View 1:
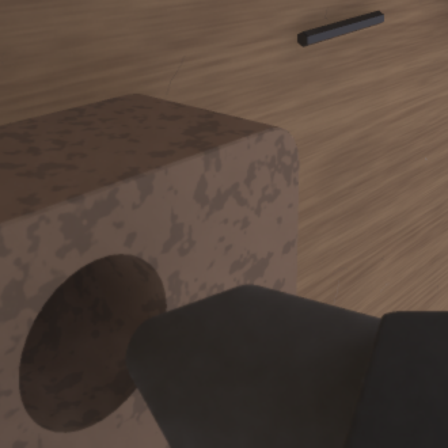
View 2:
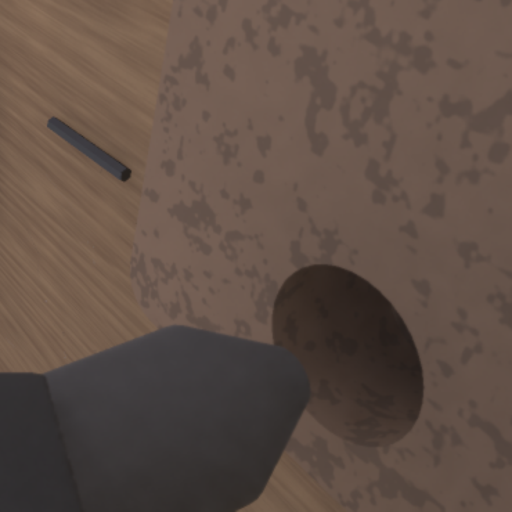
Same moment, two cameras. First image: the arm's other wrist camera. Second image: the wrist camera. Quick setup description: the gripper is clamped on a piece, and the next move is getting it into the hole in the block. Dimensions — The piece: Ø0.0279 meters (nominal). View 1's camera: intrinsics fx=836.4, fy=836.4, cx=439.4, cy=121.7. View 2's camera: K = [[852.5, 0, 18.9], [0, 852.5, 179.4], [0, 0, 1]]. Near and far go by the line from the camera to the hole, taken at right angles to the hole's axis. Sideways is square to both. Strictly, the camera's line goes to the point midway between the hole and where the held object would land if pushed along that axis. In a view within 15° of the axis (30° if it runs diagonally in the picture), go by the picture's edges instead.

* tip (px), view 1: (150, 347)
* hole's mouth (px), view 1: (99, 342)
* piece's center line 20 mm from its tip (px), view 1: (247, 379)
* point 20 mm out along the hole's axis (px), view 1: (189, 380)
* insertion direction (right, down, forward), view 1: [-0.88, -0.19, 0.43]
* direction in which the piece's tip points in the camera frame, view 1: [-0.89, -0.13, 0.43]
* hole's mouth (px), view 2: (340, 354)
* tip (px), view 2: (285, 377)
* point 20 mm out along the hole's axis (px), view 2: (248, 392)
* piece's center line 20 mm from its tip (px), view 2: (185, 421)
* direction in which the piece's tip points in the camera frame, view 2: [0.88, -0.23, 0.42]
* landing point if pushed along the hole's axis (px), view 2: (331, 358)
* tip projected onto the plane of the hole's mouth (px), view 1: (105, 328)
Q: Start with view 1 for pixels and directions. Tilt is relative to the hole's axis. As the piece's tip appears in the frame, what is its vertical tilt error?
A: Tip tilted down
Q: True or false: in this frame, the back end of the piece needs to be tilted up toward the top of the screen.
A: False
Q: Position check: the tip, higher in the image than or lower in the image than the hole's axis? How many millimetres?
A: 2.3 mm higher
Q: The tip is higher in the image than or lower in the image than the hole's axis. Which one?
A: higher
